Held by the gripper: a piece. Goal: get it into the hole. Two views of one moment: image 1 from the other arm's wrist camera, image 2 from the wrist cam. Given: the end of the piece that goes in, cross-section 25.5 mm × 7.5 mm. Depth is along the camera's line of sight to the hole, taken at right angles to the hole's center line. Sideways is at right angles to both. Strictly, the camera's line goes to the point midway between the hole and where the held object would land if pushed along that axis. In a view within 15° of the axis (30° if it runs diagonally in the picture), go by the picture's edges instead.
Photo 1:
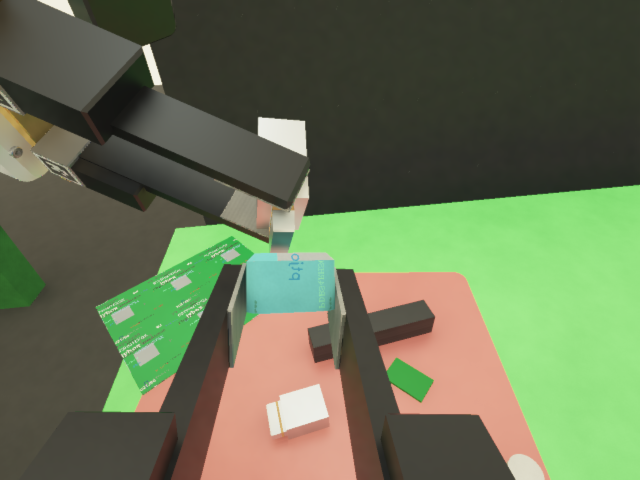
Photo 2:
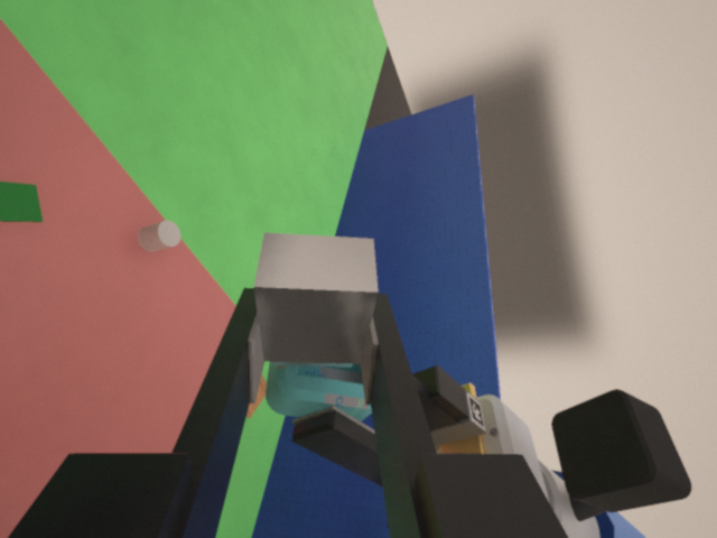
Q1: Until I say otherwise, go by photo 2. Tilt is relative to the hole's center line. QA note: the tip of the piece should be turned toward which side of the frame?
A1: Left
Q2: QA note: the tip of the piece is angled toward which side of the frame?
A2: Right
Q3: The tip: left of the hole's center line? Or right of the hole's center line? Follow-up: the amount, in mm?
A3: 9 mm left
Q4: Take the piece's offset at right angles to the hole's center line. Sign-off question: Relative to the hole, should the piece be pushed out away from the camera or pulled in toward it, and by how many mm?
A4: Out away from the camera, 6 mm
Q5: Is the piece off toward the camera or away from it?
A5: toward
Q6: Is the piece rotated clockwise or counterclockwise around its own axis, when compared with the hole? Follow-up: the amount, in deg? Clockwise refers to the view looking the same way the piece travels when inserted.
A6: 0°
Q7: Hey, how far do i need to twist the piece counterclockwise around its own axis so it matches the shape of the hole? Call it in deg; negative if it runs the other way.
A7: 0
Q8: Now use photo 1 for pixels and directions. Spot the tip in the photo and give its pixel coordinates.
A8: [280, 244]
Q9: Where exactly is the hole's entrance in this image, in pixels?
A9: [285, 254]
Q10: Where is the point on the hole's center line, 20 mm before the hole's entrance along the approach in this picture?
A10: [285, 197]
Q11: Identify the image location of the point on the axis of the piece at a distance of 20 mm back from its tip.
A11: [280, 197]
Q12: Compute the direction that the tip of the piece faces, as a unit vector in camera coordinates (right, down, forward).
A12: [0.06, 0.93, -0.38]
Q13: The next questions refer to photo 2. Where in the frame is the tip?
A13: [313, 356]
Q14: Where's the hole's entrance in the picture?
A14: [338, 365]
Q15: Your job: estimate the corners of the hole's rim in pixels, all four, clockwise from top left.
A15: [300, 345], [373, 358], [375, 385], [298, 372]
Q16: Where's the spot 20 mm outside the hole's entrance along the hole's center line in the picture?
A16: [361, 337]
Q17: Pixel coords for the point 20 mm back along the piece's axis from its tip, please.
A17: [315, 322]
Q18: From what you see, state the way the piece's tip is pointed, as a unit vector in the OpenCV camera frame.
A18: [-0.11, 0.67, 0.73]
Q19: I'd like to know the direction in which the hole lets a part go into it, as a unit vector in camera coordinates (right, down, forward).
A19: [-0.40, 0.61, 0.68]
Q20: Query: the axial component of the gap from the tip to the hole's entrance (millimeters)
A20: 4
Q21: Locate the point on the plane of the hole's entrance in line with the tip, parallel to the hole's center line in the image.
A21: [309, 361]
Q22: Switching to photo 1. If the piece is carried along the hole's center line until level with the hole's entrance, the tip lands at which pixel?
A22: [280, 255]
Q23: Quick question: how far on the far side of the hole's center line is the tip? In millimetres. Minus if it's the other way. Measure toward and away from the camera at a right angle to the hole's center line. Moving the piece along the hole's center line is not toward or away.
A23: +10
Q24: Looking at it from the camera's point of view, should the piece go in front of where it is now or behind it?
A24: front
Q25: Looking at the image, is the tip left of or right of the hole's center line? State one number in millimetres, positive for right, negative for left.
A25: -2
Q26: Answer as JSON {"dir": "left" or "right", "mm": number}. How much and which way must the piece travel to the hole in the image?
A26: {"dir": "right", "mm": 2}
